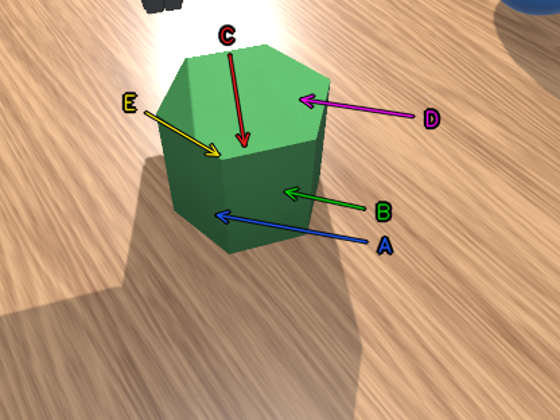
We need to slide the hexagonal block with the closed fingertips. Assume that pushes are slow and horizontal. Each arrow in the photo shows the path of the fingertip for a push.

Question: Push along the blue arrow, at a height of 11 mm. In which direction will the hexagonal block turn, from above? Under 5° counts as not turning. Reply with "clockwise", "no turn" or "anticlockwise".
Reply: clockwise
